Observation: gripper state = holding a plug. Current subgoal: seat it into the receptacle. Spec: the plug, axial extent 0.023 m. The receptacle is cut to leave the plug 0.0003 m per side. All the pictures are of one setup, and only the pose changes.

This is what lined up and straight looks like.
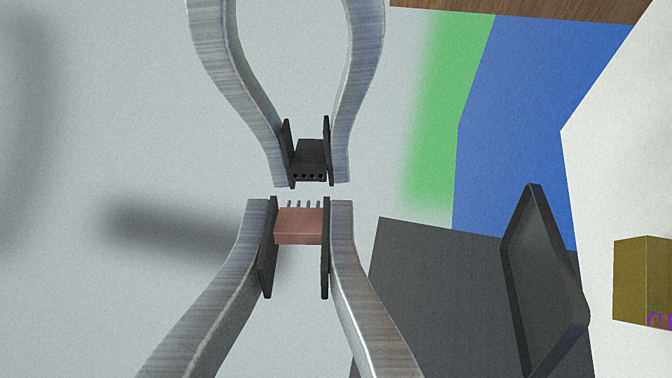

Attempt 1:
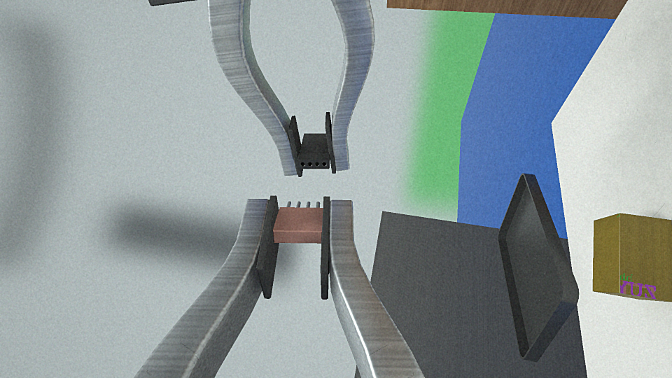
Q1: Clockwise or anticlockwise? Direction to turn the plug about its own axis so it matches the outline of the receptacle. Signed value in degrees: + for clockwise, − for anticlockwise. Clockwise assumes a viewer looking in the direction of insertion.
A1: -2
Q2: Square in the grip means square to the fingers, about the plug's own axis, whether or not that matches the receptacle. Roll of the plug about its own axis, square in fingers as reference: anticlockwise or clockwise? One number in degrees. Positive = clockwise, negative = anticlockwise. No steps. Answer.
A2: 0
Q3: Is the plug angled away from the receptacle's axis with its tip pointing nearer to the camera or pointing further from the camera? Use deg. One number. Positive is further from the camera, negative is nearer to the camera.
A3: 3
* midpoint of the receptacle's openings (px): (313, 164)

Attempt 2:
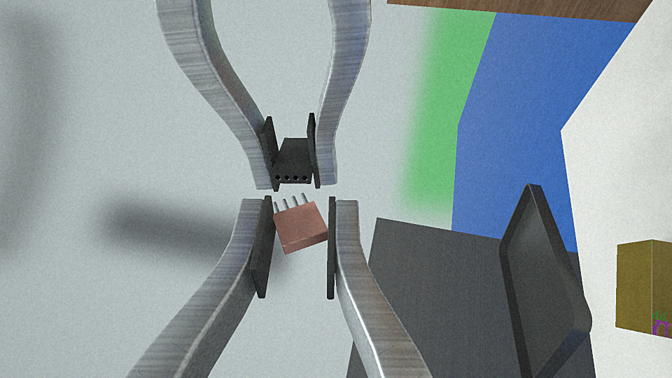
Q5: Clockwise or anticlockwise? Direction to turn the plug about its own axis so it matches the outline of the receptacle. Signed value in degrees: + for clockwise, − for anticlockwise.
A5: 9
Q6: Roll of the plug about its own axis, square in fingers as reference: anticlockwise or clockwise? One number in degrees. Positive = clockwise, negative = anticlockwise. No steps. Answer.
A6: -7
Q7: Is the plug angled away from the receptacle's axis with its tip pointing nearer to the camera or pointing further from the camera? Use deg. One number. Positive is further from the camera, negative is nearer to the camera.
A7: -4
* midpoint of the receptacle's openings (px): (291, 177)

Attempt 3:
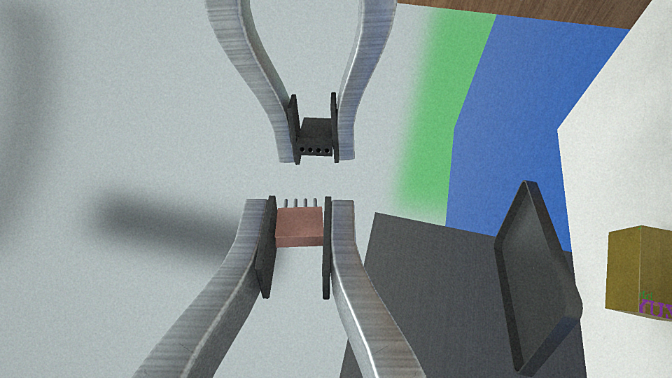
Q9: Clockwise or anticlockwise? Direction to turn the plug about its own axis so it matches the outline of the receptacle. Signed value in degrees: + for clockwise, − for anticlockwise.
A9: 2
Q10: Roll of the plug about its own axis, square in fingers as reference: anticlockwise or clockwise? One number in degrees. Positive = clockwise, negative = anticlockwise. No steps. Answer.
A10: 0
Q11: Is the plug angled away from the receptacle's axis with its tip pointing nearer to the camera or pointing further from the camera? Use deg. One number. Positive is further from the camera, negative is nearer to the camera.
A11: -4
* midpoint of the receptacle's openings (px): (314, 150)

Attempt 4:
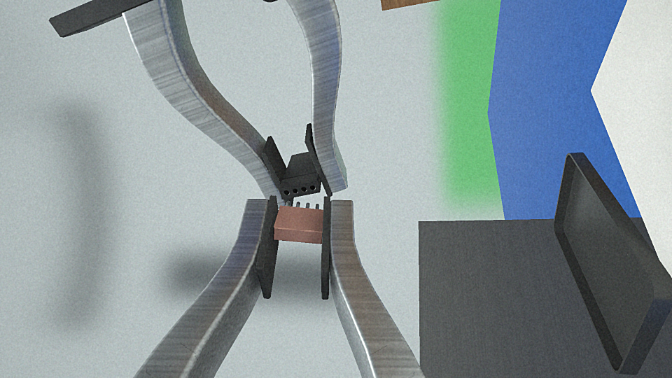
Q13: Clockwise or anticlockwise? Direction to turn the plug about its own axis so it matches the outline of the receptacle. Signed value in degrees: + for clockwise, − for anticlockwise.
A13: -19
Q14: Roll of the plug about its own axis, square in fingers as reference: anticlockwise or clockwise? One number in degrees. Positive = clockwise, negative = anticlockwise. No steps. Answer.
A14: 6
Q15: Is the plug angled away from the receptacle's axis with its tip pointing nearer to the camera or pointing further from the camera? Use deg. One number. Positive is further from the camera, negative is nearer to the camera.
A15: 2
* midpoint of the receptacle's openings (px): (299, 190)
